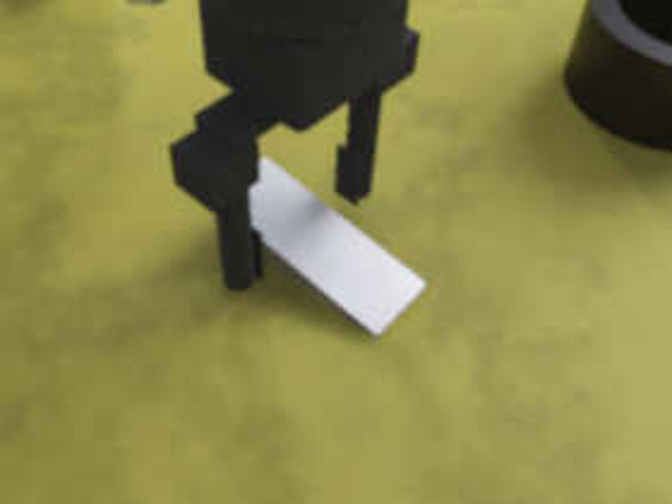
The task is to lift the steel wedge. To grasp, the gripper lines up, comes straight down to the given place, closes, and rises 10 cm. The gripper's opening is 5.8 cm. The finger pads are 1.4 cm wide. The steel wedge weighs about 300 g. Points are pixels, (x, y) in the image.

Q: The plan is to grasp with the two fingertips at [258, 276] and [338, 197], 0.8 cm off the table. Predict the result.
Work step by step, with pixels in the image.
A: Way in: clear.
The fingers overlap it by 0.8 cm from their tips.
Width at the pads: 3.4 cm
Once gripped, the pads press on it head-on.
Weight: about 300 g
Center of mass: [297, 235], 0.1 cm horizontally from the middle of where it's gripped
The pads can hold that.
Answer: It's held firmly, and lifts cleanly.
